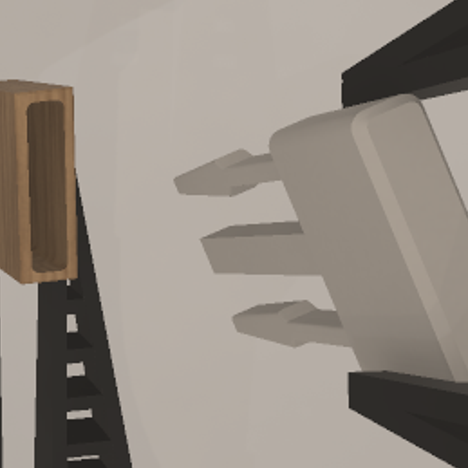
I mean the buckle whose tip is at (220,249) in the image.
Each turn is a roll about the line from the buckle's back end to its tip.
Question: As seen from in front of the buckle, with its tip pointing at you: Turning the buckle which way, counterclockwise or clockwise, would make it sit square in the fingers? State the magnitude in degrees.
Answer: 21° counterclockwise
